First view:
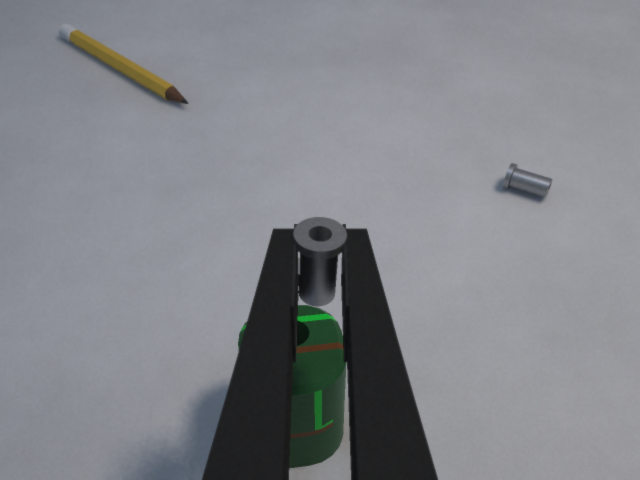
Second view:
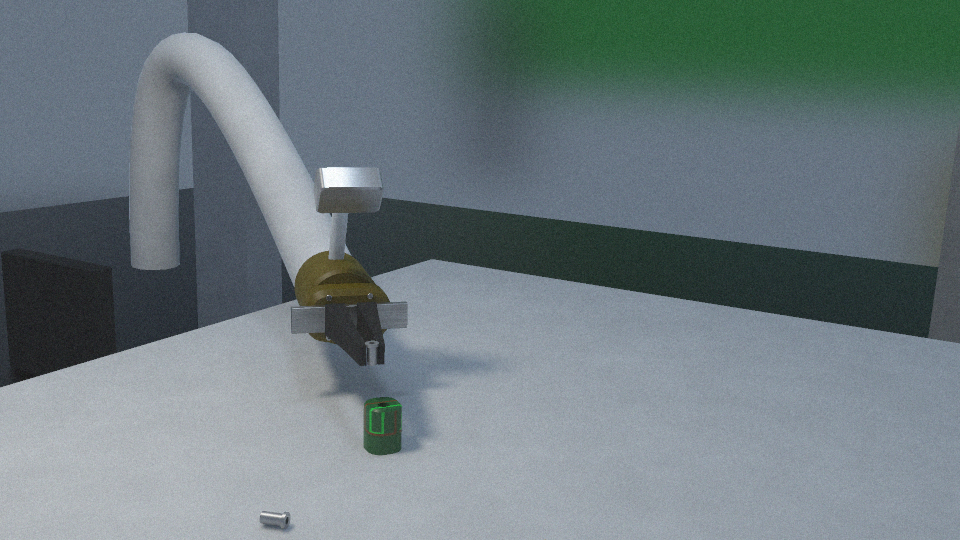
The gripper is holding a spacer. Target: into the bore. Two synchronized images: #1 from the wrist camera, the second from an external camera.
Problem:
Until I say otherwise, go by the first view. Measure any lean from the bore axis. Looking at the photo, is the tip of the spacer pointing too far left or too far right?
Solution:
It's pointing too far left.
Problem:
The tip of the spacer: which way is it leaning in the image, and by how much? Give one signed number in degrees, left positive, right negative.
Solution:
2.5°
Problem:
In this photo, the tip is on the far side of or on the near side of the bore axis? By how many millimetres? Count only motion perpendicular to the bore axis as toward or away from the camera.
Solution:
near side, 12.3 mm
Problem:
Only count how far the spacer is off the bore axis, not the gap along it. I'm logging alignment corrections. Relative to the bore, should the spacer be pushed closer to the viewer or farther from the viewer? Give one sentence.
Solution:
It should be pushed farther from the viewer.
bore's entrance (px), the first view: (292, 333)
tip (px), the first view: (316, 293)
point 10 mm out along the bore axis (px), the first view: (291, 306)
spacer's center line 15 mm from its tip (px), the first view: (319, 238)
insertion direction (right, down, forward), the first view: [0.00, 0.73, 0.68]
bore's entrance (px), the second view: (383, 404)
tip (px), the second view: (372, 363)
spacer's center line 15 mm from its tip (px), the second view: (371, 344)
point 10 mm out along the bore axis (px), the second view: (383, 391)
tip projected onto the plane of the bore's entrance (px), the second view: (372, 399)
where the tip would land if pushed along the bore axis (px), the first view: (317, 373)
